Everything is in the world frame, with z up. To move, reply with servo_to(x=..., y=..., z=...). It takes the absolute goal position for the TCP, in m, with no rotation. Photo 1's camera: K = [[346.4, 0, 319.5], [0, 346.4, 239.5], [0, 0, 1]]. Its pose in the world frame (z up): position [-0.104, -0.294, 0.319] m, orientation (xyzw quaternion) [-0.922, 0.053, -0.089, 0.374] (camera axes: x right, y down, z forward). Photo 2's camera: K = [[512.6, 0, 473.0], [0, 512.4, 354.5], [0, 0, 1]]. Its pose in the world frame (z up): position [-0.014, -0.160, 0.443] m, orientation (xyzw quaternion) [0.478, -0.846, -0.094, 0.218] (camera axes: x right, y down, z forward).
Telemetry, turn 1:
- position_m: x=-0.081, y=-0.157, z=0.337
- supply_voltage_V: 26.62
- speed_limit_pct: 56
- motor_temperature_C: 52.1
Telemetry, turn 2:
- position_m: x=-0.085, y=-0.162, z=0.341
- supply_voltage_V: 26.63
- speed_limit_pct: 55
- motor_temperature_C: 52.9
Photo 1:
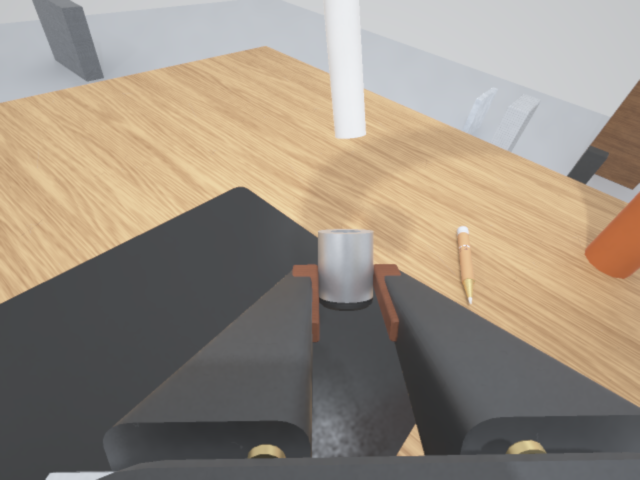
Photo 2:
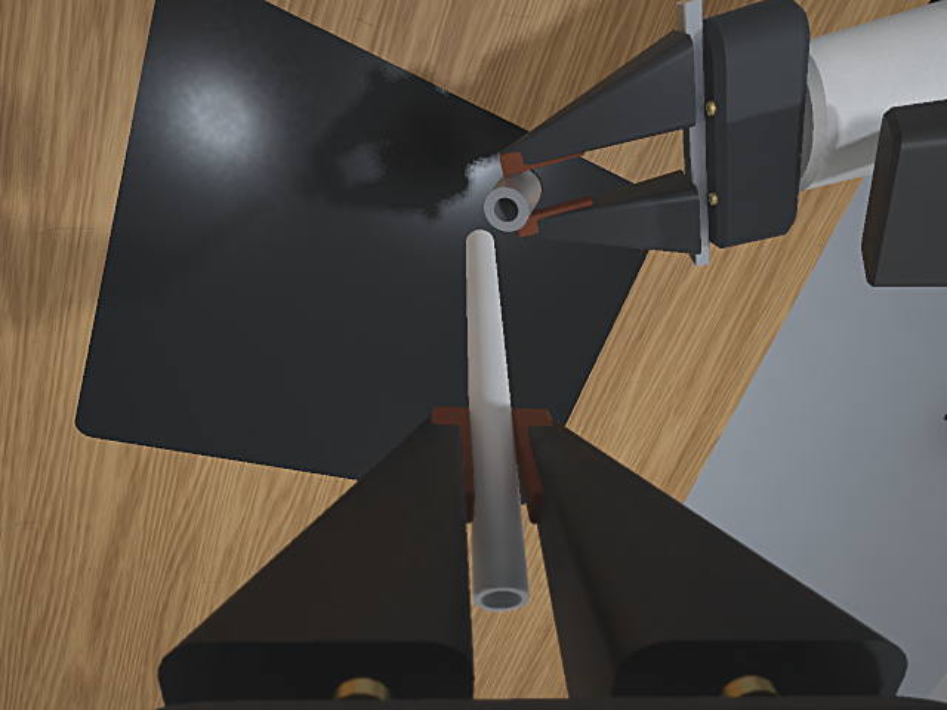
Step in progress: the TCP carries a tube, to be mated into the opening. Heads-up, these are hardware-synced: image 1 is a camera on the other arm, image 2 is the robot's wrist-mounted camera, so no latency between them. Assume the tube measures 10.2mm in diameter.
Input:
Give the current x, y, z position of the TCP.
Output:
x=-0.085, y=-0.162, z=0.341
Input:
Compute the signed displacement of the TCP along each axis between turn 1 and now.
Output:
x=-0.004, y=-0.005, z=0.004
